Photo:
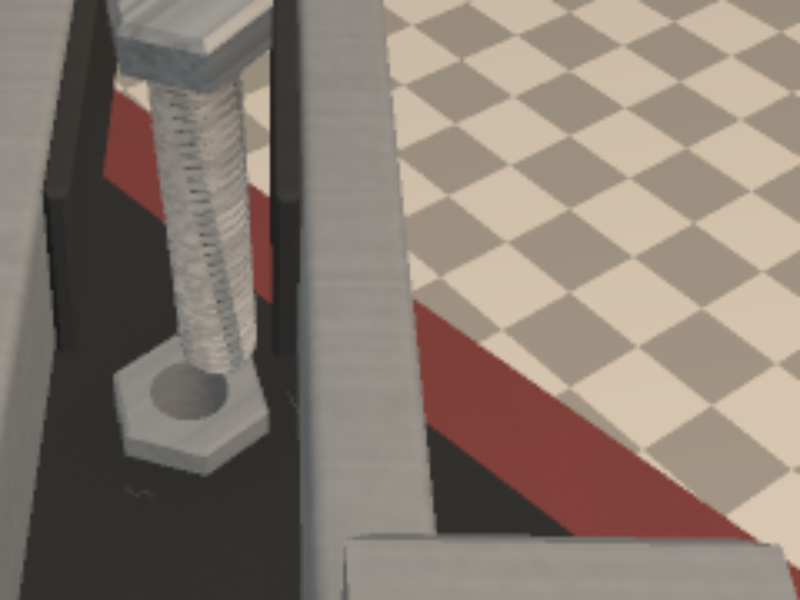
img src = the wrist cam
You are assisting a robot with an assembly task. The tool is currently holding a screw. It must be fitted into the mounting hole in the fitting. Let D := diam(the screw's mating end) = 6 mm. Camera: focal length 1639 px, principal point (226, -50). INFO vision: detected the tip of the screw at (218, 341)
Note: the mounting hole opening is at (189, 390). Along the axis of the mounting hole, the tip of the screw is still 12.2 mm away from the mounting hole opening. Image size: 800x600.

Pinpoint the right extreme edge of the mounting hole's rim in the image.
(228, 389)
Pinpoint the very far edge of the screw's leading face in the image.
(217, 308)
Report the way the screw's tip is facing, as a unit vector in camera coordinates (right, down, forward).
[0.04, 0.65, 0.76]
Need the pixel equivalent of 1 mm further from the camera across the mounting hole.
8.9
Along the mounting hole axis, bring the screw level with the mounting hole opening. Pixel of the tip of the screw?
(219, 451)
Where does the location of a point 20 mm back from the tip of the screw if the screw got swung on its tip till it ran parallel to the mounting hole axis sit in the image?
(217, 135)
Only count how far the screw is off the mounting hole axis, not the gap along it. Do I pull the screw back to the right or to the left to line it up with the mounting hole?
left
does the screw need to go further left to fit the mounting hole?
yes
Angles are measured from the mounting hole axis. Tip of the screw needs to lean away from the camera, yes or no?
No
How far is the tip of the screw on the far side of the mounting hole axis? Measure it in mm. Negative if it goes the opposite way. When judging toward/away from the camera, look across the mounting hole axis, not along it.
-6.6
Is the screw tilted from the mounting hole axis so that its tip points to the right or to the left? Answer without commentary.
Right
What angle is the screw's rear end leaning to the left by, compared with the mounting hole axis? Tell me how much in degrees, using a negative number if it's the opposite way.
2
